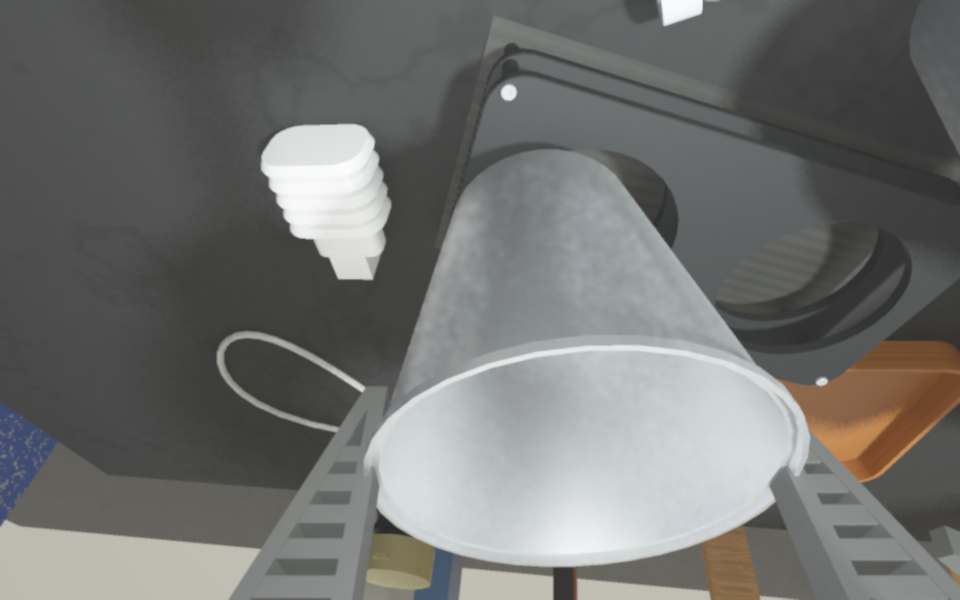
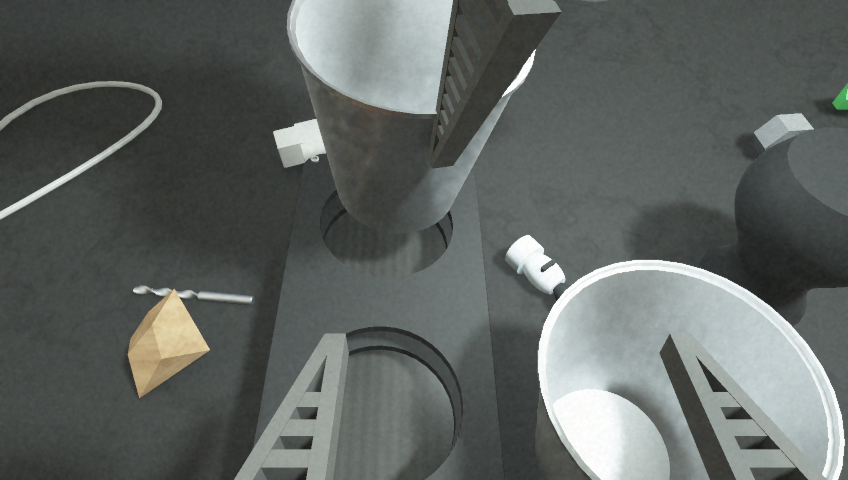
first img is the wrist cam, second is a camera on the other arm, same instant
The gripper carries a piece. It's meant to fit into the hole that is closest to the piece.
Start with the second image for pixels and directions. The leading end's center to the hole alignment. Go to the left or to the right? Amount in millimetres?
Left, 3.0 mm

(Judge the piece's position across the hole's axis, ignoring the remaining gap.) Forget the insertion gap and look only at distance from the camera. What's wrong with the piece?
Too far from the camera.

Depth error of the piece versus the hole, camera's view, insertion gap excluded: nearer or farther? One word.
farther

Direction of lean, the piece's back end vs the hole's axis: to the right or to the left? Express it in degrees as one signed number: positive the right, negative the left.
1

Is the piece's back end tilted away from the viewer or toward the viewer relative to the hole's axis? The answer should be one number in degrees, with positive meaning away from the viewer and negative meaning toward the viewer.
-4

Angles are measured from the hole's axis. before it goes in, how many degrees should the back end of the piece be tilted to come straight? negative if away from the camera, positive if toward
-4°

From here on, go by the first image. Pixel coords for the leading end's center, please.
(540, 232)

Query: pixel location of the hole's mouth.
(580, 236)

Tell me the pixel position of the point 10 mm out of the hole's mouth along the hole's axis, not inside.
(582, 254)

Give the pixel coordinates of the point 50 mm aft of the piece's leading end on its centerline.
(559, 358)

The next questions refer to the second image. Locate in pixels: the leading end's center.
(396, 184)

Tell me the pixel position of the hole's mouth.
(387, 221)

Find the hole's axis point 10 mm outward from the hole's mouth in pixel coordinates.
(388, 207)

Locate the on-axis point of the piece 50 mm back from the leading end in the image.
(405, 100)

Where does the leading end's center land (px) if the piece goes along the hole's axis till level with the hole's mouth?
(395, 197)

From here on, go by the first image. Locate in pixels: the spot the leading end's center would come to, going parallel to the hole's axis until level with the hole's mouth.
(540, 215)

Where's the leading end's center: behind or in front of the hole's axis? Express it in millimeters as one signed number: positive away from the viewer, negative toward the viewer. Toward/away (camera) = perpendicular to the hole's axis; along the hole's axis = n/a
-9.4

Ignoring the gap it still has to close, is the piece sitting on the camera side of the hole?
Yes
